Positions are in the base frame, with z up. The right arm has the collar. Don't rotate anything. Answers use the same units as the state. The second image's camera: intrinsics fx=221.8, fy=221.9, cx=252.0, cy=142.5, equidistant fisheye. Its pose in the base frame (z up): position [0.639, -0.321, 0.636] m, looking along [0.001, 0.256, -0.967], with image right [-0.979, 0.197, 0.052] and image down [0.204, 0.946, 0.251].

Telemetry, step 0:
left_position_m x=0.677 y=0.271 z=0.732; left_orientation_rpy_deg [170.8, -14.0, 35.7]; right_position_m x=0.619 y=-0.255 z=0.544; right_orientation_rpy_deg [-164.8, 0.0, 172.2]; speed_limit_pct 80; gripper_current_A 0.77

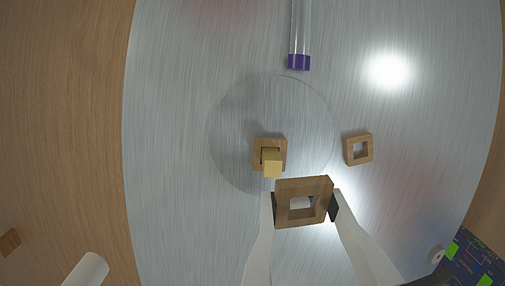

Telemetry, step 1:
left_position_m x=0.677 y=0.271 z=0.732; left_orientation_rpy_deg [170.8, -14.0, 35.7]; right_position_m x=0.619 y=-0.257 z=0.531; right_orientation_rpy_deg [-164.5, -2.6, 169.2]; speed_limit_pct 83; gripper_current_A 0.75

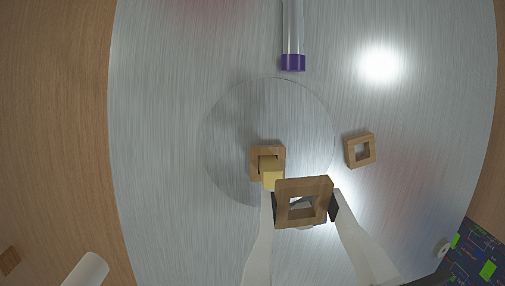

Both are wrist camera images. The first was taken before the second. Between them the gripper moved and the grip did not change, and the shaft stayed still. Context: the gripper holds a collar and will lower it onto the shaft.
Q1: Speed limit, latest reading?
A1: 83%

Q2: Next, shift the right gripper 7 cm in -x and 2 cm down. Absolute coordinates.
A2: x=0.549 y=-0.257 z=0.511
